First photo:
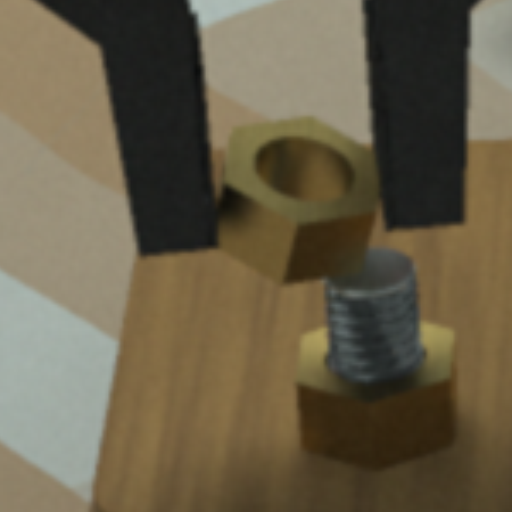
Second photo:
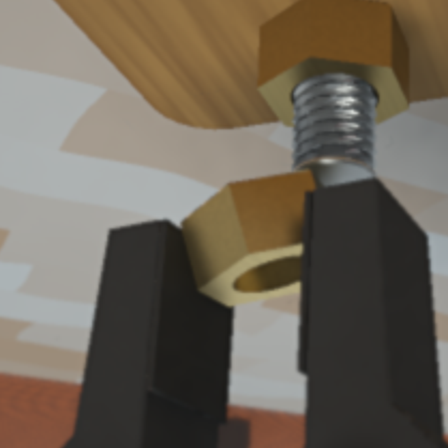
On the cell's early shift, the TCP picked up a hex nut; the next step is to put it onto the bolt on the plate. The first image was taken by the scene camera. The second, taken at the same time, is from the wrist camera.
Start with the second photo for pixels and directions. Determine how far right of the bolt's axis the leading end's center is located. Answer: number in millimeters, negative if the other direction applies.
-8.7
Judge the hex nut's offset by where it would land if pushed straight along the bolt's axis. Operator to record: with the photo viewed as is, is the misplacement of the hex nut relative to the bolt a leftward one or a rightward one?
Leftward
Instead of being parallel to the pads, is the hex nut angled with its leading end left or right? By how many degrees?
Left, 14°
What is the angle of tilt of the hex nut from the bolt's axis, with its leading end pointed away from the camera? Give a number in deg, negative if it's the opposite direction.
-2
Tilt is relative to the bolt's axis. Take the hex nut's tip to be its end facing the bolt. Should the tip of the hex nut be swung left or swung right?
It should be swung right.
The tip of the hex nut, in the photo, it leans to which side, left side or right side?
left
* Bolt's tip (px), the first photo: (369, 269)
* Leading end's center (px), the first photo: (288, 232)
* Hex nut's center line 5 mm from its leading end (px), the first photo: (297, 195)
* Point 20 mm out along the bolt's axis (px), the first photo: (357, 100)
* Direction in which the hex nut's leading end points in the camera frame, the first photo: [-0.24, 0.82, 0.52]
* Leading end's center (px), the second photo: (258, 206)
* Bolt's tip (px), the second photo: (333, 180)
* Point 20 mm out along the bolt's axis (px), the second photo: (331, 346)
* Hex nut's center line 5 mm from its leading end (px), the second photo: (269, 246)
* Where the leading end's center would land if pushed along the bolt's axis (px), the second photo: (258, 180)
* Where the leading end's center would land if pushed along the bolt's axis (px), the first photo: (290, 259)
